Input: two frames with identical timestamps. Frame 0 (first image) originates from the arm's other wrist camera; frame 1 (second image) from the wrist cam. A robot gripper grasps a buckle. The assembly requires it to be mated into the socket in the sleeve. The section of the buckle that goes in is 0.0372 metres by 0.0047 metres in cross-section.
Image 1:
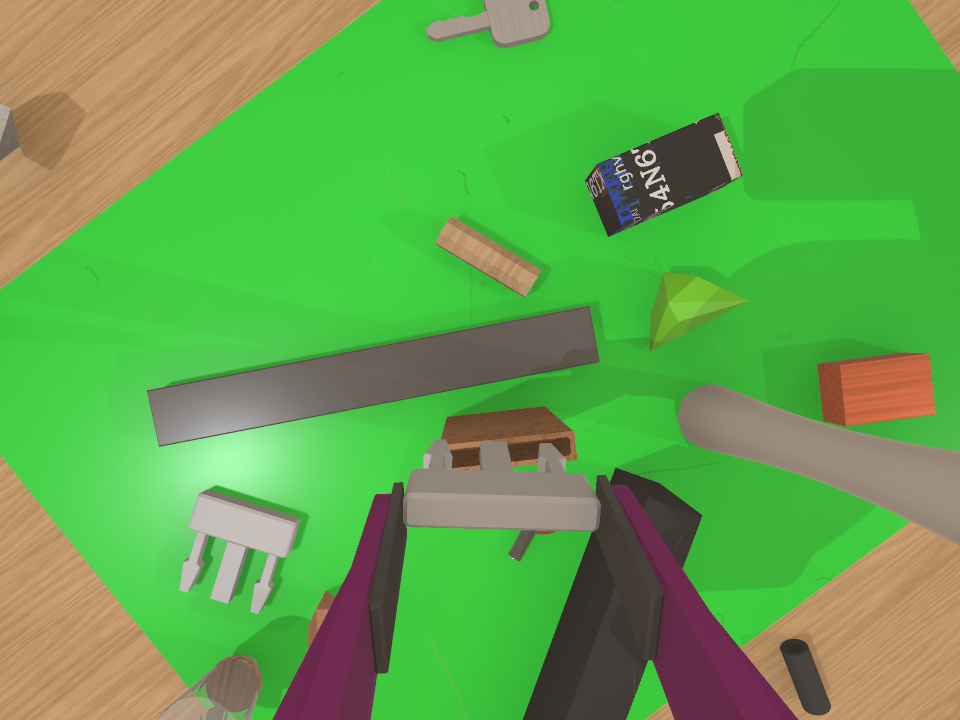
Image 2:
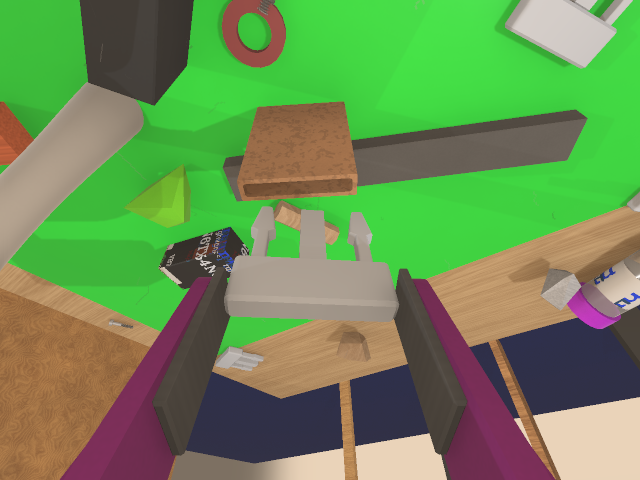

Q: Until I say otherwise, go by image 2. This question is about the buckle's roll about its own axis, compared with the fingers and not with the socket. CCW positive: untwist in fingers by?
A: +4°
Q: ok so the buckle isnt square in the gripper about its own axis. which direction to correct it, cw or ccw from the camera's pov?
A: ccw
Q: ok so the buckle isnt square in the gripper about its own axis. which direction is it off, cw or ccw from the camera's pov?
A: cw
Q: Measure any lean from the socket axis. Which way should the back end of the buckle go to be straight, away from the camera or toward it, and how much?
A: Away from the camera, 7 degrees.
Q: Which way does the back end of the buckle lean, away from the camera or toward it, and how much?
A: Toward the camera, 7 degrees.
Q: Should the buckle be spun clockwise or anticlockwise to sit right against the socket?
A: anticlockwise
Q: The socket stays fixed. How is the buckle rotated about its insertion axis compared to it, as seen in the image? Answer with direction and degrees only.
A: clockwise 8 degrees
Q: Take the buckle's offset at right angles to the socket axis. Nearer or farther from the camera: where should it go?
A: nearer
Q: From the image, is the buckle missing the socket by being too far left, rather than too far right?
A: No
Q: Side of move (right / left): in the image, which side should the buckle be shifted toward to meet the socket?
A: Left
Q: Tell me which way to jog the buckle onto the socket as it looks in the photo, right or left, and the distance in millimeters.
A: Left, 5.0 millimeters
